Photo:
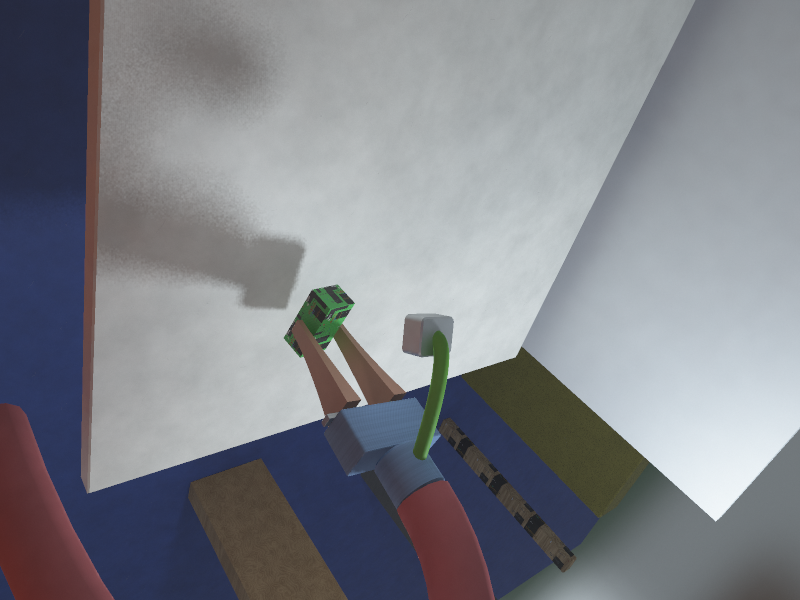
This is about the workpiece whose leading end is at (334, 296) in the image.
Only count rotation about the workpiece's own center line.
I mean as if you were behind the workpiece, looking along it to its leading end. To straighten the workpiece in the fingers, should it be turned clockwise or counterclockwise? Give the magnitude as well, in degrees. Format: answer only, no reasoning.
13° counterclockwise
